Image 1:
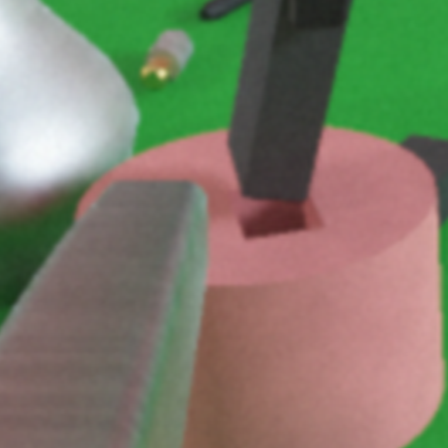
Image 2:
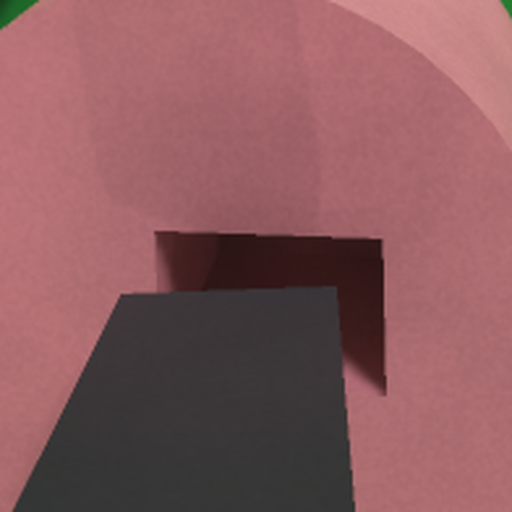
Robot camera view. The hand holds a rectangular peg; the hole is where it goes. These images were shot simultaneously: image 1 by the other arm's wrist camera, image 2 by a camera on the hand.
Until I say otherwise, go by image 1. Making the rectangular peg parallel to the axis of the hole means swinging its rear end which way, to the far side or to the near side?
Far side
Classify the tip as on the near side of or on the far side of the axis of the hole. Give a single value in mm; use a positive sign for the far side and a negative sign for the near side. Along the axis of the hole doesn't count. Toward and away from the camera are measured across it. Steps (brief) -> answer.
Image 1: tip at [265, 175], hole at [274, 208]
Image 2: tip at [229, 362], hole at [269, 313]
Let g be the gap along the axis, d the offset away from image 1's camera, and s the offset to the right in image 1
s ≈ -1.4 mm
In image 1 it looks 8.0 mm out along the axis: 0.9 g + 0.44 d = 8.0
In image 2 it looks -2.5 mm across the axis (right is positive): -0.98 d - 0.18 s = -2.5
Solving: g = 7.5 mm, d = 2.8 mm
So: 2.8
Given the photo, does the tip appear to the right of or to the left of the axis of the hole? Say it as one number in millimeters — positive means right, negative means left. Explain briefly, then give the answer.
Tip at [265, 175], hole at [274, 208]
Gap along the axis ≈ 7.5 mm
Pushed straight in, it lands at [267, 204]
Its miss has a component of 6.2 px left
Scale that way ≈ 4.27 px/mm
Offset = 6.2 / 4.27 = 1.5 mm
So: -1.5
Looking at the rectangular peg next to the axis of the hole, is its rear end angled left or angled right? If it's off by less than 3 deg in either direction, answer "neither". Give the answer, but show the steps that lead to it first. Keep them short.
Tip at [265, 175]
30 mm back along its center line: [288, 61]
If it were straight, that would be at [253, 53]
The difference has a component of 34.0 px right
At about 4.49 px/mm, that's 34.0 / 4.49 = 7.6 mm
Its rear end leans asin(7.6 / 30) = 15° that way, so its tip points left
So: Right
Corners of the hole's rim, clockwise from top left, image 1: [226, 191], [301, 179], [325, 227], [244, 240]
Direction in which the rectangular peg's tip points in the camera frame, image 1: [-0.19, 0.81, 0.55]
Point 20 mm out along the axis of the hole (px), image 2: [230, 436]
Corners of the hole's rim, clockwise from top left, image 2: [154, 230], [382, 238], [386, 397], [159, 385]
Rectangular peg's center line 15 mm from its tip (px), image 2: [218, 425]
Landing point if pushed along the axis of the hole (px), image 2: [244, 320]
